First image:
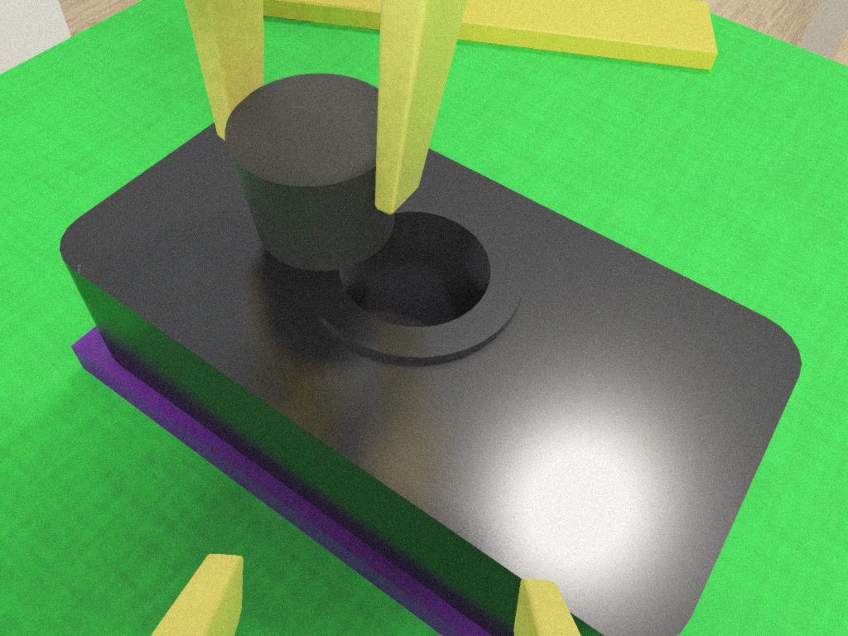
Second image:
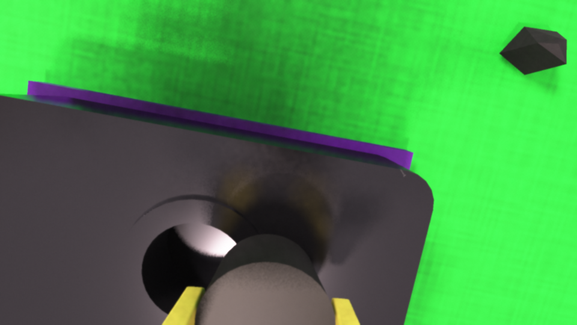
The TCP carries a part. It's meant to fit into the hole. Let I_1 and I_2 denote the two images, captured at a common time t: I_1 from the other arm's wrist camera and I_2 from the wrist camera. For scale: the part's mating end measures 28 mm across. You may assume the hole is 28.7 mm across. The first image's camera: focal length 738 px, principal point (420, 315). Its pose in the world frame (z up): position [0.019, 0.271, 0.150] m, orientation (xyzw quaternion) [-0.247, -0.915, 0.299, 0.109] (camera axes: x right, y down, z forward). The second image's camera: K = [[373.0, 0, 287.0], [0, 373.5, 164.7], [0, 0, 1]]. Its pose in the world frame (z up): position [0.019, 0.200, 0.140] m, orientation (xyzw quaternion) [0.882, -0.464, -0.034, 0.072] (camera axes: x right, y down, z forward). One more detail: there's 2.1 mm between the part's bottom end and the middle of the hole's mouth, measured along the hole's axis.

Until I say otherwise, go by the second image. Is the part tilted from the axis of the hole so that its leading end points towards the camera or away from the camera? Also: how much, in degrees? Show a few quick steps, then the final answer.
Leading end at (266, 281)
10 mm back along its center line: (265, 300)
If it were straight, that would be at (264, 301)
The difference has a component of 1.1 px towards the camera
At about 3.87 px/mm, that's 1.1 / 3.87 = 0.3 mm
Its tail end leans asin(0.3 / 10) = 2° that way, so its leading end points away from the camera
Answer: away, 2°
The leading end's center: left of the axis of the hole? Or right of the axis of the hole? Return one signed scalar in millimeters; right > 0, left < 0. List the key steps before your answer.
Leading end at (266, 281), hole at (194, 273)
Gap along the axis ≈ 2.1 mm
Pushed straight in, it lands at (266, 278)
Its miss has a component of 70.2 px right
Scale that way ≈ 3.67 px/mm
Offset = 70.2 / 3.67 = 19.1 mm
Answer: 19.1
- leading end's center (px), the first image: (326, 219)
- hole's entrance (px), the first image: (415, 265)
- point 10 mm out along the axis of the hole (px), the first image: (417, 229)
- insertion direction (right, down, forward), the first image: [-0.05, 0.60, 0.80]
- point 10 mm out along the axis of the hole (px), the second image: (184, 291)
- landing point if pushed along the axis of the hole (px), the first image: (326, 226)
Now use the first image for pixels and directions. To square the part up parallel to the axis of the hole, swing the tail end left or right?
right
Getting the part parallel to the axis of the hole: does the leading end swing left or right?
left
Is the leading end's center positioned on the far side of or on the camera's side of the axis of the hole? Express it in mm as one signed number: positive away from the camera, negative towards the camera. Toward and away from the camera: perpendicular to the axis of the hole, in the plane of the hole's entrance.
10.1
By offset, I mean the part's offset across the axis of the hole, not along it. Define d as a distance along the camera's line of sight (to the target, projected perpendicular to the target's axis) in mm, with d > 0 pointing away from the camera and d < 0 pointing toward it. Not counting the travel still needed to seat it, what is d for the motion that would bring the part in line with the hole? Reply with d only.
-10.1
